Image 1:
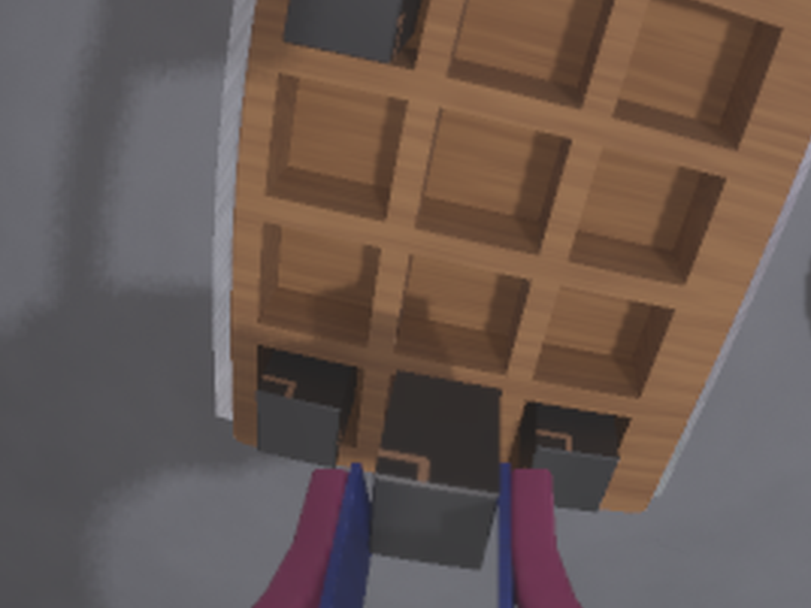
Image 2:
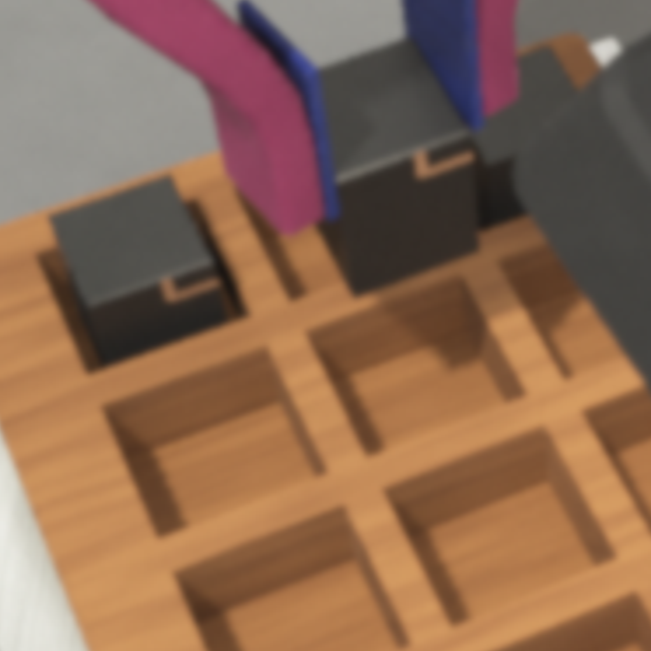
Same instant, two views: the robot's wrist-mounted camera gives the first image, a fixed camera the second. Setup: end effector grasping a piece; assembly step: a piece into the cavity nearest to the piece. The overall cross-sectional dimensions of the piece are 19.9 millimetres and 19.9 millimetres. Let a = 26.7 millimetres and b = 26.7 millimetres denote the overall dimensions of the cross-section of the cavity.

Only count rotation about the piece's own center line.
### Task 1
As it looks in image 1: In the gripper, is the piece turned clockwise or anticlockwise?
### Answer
Clockwise
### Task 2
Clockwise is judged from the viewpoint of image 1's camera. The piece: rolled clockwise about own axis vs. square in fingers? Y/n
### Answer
Yes
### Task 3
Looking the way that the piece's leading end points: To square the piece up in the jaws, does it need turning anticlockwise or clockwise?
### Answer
Anticlockwise
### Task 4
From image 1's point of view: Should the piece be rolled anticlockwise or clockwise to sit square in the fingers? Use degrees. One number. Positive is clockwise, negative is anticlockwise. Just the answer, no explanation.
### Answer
-14
